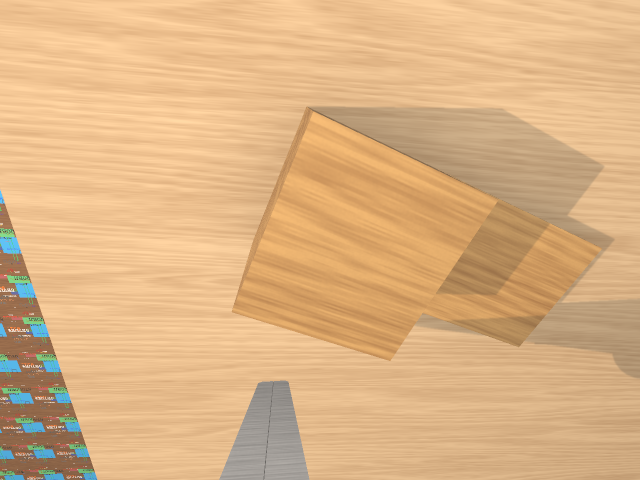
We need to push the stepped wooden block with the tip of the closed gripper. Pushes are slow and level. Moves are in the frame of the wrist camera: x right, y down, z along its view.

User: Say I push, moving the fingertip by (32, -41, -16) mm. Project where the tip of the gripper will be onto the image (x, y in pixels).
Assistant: (369, 275)

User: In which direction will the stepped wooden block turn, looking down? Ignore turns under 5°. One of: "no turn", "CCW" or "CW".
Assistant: CW
